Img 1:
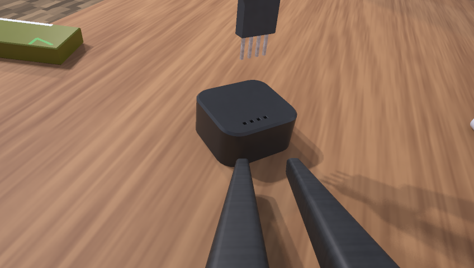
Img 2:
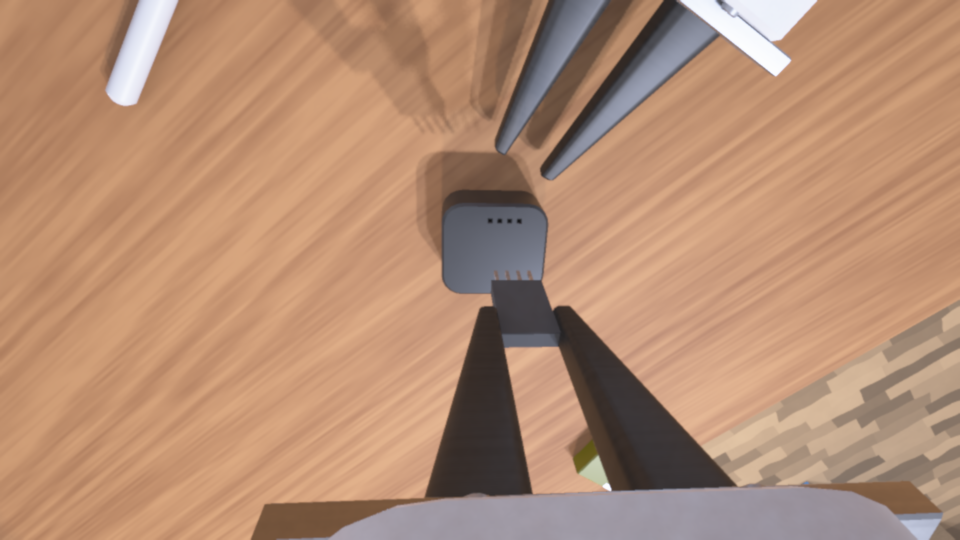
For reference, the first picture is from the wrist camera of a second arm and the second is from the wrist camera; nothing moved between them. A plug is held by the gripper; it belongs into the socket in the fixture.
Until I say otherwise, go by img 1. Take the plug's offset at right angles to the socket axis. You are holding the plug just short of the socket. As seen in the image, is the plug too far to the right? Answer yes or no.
No
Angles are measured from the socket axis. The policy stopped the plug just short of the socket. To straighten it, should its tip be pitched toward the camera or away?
Its tip should be pitched away from the camera.
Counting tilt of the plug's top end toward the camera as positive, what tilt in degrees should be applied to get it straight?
2.0°
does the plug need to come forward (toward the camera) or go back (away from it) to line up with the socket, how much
forward, 6.5 mm
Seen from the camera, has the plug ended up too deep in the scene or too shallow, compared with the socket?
Too deep
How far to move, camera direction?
6.5 mm toward the camera.
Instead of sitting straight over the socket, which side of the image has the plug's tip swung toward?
Right
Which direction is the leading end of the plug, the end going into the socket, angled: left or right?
right
